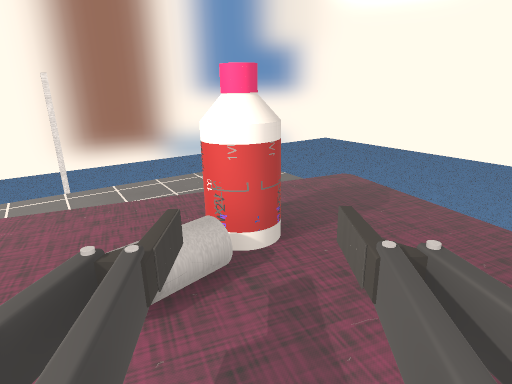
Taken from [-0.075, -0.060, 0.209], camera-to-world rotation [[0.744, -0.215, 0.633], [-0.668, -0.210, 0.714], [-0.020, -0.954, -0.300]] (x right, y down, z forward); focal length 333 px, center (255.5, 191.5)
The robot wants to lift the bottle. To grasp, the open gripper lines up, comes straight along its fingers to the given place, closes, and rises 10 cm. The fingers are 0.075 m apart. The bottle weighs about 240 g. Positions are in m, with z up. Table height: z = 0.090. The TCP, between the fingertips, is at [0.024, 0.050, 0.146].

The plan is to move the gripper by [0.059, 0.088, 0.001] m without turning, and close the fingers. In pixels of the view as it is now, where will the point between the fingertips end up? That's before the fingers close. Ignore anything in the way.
[239, 171]

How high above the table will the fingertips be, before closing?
0.057 m

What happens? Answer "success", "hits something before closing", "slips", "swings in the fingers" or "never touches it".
success

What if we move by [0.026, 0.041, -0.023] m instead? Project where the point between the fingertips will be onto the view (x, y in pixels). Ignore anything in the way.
[246, 228]

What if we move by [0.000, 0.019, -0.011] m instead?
[235, 233]
